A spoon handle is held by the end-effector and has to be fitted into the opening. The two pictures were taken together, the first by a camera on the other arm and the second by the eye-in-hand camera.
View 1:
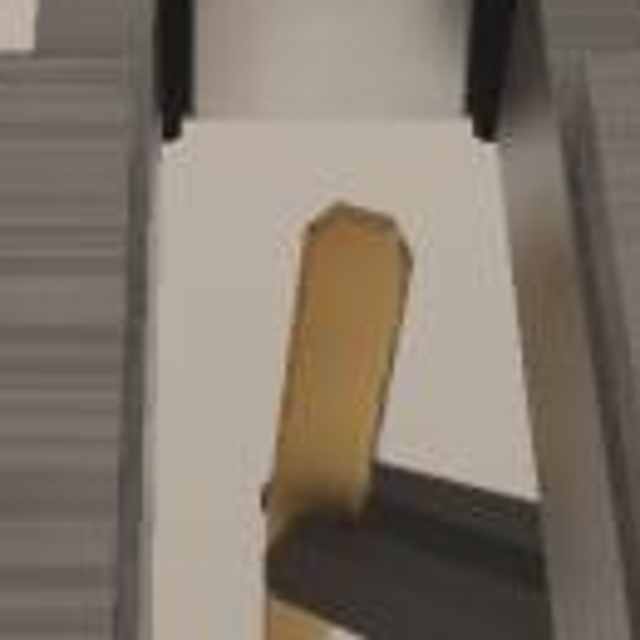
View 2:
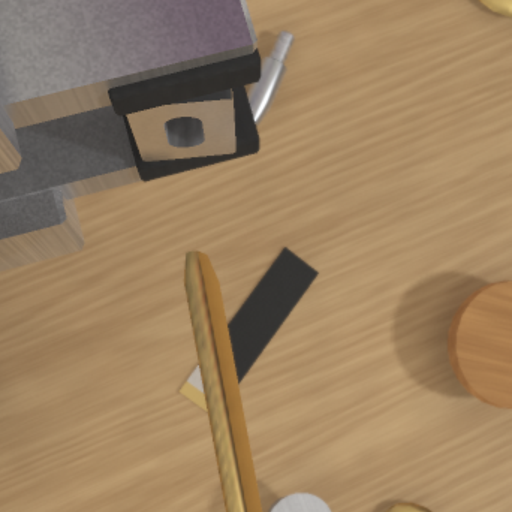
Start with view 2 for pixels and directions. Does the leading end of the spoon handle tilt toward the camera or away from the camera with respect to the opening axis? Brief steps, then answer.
If it were straight, the spoon handle would be seen about 76° from end-on
It's seen about 79° from end-on
Its rear end leans 79 - 76 = 3° away from the camera, so its leading end points toward the camera
Answer: toward
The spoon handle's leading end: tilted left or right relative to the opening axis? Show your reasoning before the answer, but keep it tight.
Leading end at (196, 254)
30 mm back along its center line: (235, 463)
If it were straight, that would be at (218, 466)
The difference has a component of 17.4 px right
At about 7.29 px/mm, that's 17.4 / 7.29 = 2.4 mm
Its rear end leans asin(2.4 / 30) = 5° that way, so its leading end points left
Answer: left
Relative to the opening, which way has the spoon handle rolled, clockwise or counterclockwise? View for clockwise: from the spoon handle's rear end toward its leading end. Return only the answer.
counterclockwise
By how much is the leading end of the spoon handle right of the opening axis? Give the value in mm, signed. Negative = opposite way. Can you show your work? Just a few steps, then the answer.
Leading end at (196, 254), opening at (184, 132)
Gap along the axis ≈ 19.7 mm
Pushed straight in, it lands at (183, 122)
Its miss has a component of 0.5 px left
Scale that way ≈ 6.82 px/mm
Offset = 0.5 / 6.82 = 0.1 mm
Answer: -0.1
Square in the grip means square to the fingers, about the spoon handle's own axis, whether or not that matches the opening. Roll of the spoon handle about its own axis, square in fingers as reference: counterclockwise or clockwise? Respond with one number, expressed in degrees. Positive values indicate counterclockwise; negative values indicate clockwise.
16
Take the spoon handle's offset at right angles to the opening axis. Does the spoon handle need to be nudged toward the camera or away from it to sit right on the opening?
Away from it
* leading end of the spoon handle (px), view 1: (363, 217)
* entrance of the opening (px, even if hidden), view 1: (323, 48)
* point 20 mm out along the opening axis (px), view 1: (315, 220)
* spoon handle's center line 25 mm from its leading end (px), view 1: (336, 385)
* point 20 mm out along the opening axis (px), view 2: (198, 262)
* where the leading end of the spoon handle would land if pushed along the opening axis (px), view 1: (373, 47)
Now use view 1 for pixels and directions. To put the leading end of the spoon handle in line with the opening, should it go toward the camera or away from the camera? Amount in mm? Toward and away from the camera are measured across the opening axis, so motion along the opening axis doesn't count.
toward, 0.4 mm
